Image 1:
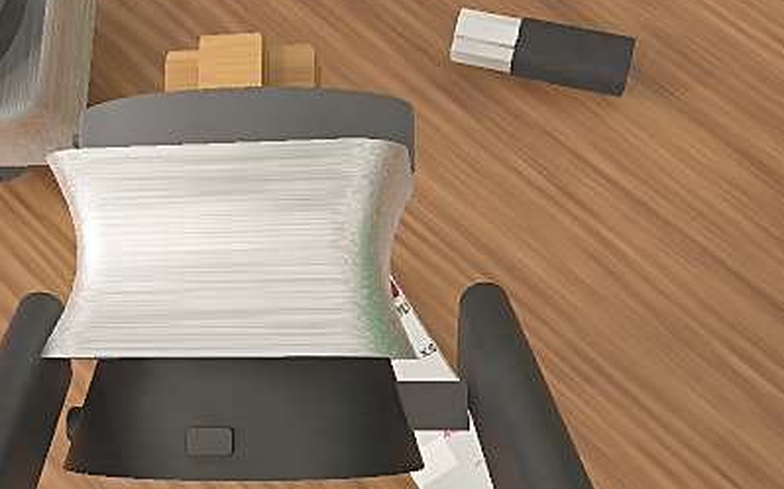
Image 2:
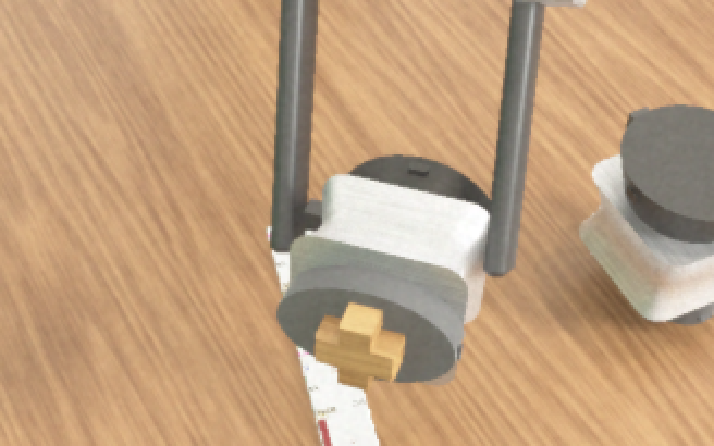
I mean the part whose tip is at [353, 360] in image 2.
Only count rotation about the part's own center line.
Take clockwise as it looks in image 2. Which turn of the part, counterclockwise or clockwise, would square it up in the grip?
counterclockwise
